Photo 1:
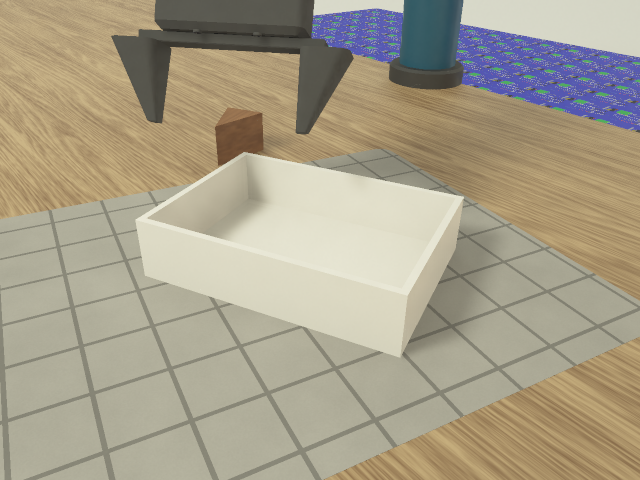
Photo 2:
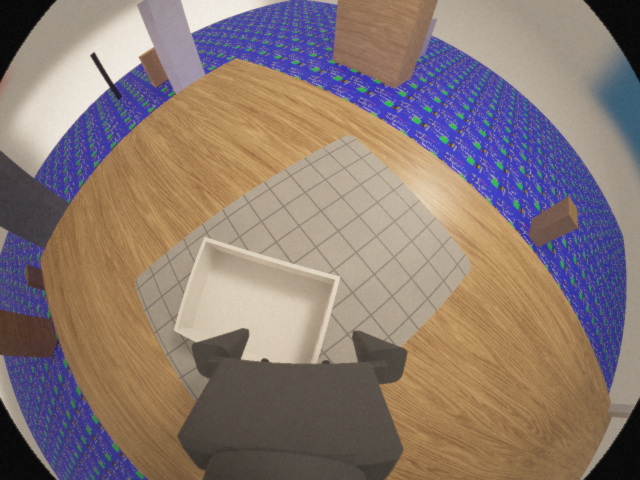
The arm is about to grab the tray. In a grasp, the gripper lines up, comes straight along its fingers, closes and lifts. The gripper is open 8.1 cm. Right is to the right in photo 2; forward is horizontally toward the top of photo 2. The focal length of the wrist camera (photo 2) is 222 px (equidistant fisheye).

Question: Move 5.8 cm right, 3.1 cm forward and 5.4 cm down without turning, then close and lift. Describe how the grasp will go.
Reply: It's held firmly, and lifts cleanly.

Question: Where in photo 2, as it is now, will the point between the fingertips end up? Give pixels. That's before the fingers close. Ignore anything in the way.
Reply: [359, 299]

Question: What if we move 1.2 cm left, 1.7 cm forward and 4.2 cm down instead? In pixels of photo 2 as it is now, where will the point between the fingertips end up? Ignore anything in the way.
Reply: [289, 313]

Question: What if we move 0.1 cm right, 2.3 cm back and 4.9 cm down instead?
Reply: [303, 352]
